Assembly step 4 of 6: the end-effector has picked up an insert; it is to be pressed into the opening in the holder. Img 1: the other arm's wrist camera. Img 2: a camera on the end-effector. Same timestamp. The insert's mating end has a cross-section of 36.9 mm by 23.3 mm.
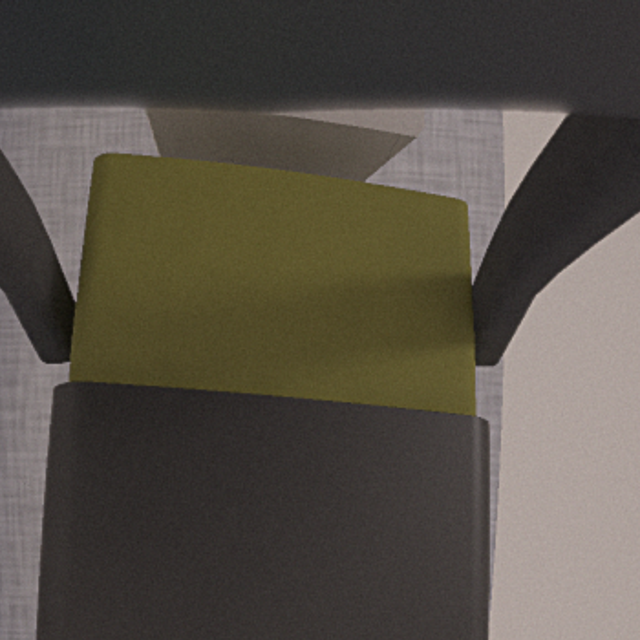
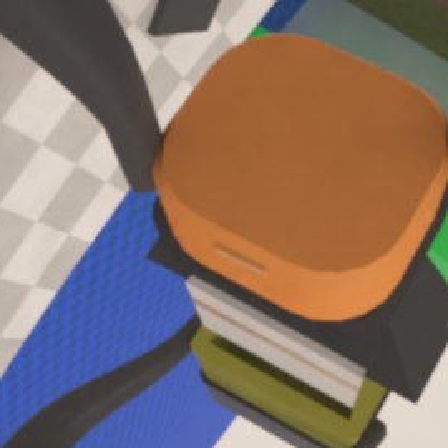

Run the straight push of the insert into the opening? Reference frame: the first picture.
Yes. It's lined up and straight, so push it straight in.
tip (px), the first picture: (267,159)
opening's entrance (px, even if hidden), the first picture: (266,230)
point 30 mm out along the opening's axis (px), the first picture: (273,54)
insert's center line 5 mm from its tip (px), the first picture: (268,129)
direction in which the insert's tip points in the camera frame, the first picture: [-0.03, 0.99, -0.12]
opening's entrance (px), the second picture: (303,338)
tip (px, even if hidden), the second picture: (303,323)
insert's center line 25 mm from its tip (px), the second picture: (304,284)
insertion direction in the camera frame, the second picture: [0.02, 0.26, 0.96]
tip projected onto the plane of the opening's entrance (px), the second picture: (303,337)
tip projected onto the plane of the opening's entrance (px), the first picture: (264,230)
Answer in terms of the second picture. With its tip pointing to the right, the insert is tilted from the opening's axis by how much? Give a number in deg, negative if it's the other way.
0
